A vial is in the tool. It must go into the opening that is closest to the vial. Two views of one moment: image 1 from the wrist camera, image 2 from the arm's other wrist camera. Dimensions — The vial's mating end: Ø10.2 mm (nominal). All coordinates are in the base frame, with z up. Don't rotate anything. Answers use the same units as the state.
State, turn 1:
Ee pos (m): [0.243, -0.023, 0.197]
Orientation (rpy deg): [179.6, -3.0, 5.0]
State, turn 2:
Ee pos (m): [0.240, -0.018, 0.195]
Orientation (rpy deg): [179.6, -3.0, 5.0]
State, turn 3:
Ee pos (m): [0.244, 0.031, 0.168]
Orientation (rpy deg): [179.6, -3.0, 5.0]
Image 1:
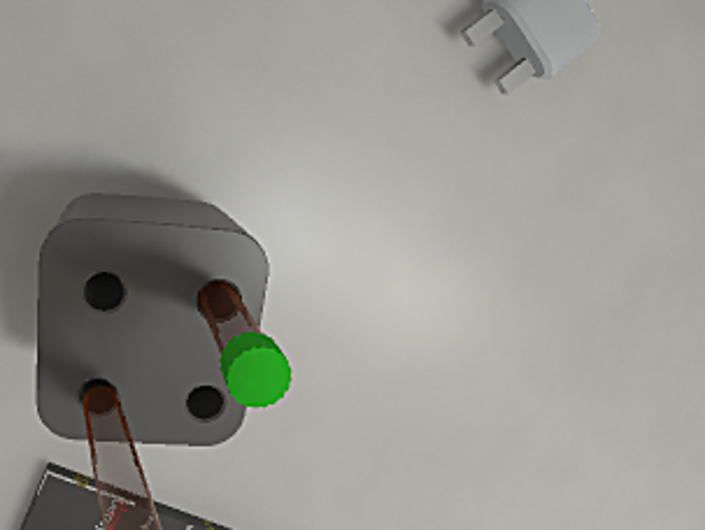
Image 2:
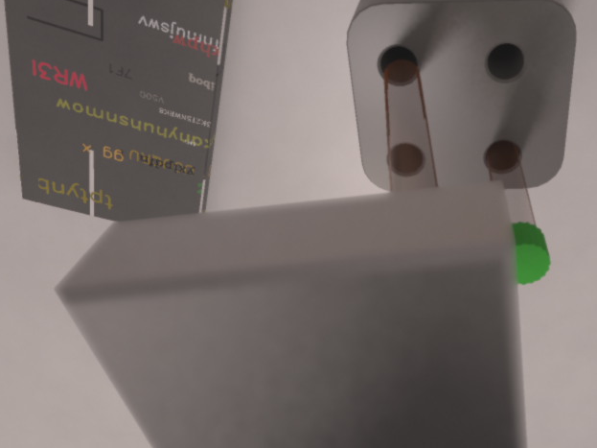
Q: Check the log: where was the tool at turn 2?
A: [0.240, -0.018, 0.195]
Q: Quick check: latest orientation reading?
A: [179.6, -3.0, 5.0]
